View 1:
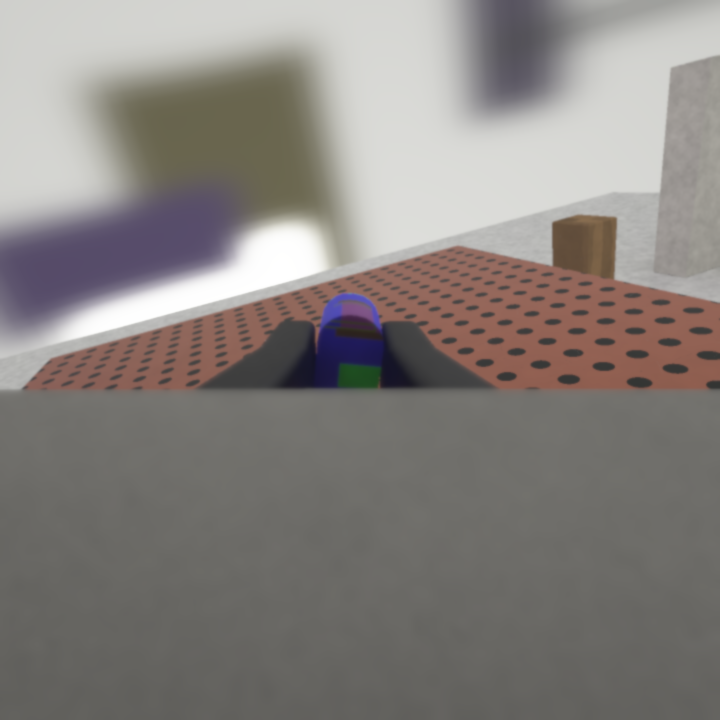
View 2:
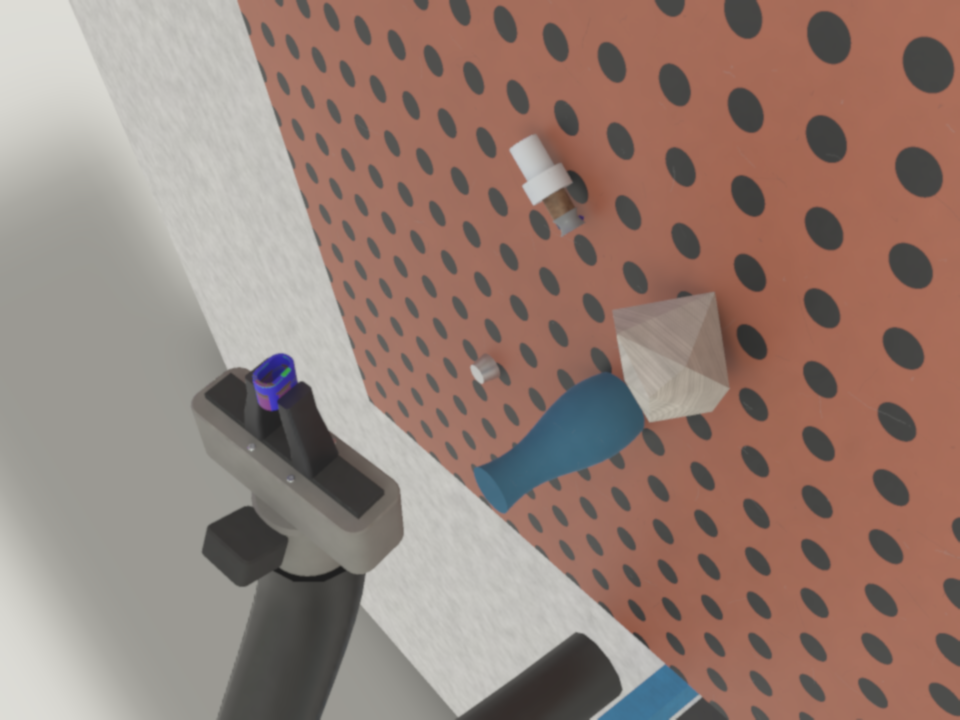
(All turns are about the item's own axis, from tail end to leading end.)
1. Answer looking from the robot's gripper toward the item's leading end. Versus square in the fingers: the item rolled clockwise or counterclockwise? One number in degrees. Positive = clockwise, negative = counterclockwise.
+5
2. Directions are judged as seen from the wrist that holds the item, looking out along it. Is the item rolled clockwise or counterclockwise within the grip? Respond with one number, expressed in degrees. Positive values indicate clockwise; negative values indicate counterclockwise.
+5
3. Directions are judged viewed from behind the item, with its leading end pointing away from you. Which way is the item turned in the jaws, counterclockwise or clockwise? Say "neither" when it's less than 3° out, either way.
clockwise
